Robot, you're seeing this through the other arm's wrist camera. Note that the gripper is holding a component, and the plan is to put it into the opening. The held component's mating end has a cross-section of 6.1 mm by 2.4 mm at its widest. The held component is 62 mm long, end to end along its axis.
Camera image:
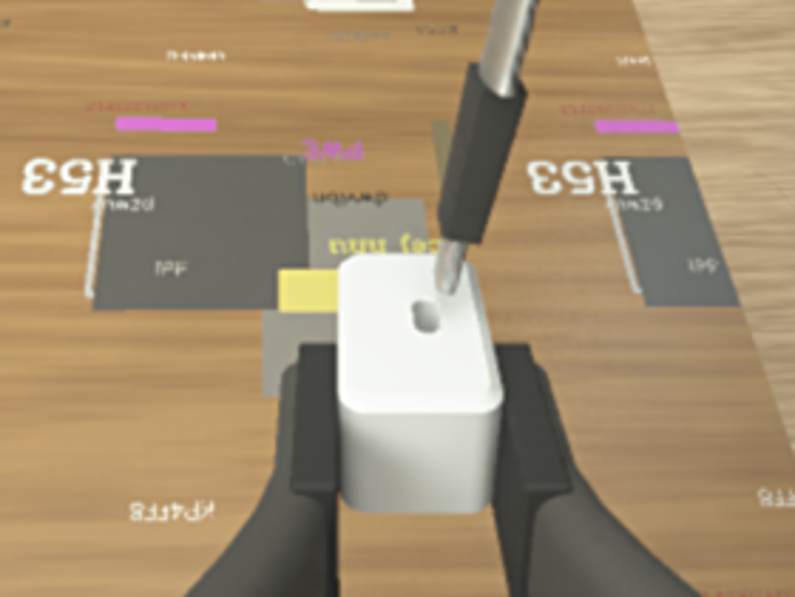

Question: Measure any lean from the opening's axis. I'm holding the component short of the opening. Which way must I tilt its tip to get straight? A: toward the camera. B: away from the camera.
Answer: B
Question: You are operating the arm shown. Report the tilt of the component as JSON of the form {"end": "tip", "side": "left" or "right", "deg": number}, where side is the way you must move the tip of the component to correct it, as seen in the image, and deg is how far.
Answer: {"end": "tip", "side": "right", "deg": 10}
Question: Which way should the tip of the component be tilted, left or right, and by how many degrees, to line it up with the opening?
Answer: Right, 10 degrees
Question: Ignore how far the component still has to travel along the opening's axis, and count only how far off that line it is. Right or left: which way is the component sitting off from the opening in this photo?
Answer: right
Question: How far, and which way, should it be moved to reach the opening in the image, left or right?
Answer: 1.9 mm left
